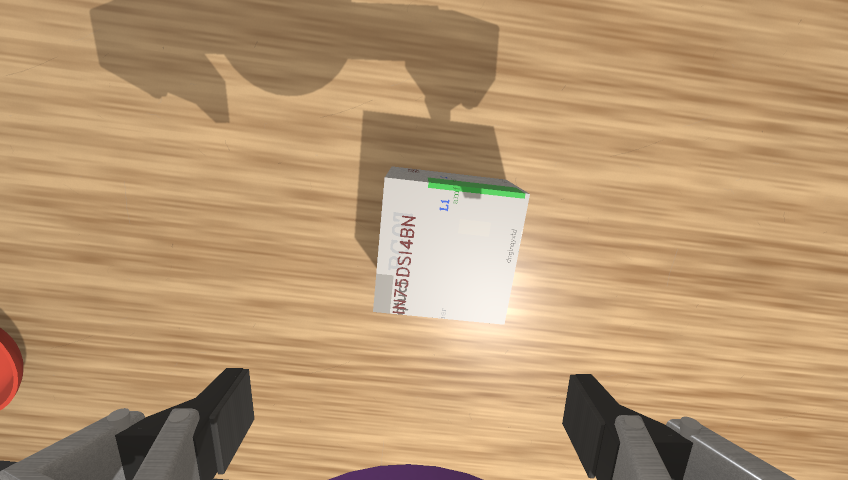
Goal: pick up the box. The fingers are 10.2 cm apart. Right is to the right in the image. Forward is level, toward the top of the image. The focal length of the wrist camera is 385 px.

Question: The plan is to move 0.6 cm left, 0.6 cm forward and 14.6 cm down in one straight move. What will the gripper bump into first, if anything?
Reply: The box

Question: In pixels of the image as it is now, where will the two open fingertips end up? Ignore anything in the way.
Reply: (329, 244) and (478, 247)

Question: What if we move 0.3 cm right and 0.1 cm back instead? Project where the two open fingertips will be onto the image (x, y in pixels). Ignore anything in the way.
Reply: (262, 396) and (574, 401)

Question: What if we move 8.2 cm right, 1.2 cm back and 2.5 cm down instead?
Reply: (489, 375) and (741, 379)
